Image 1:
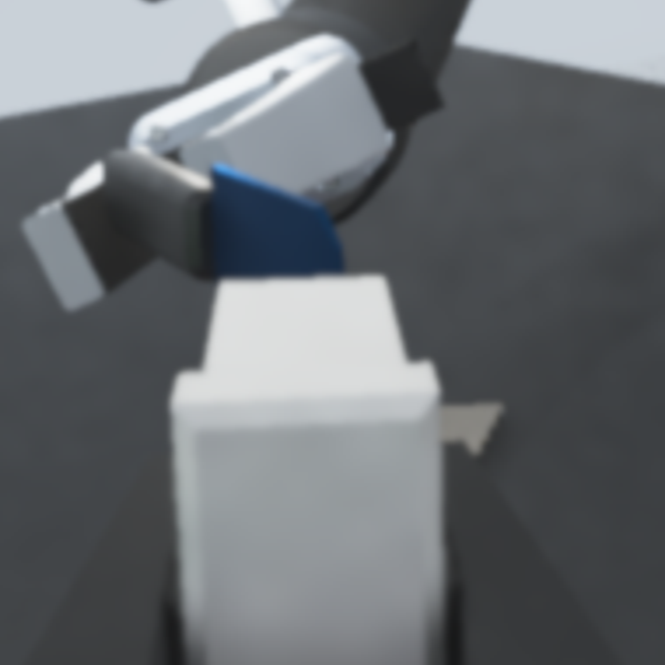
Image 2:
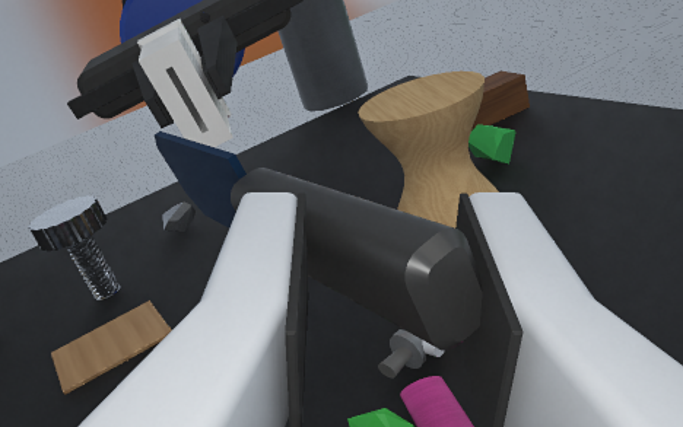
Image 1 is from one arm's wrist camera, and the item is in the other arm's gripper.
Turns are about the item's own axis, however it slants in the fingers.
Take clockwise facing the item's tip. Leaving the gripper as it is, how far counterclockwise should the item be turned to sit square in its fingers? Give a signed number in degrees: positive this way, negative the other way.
28
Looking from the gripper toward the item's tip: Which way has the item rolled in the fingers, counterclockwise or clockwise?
Counterclockwise
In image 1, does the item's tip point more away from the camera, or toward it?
Toward
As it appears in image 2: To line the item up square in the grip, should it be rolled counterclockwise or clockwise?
Clockwise
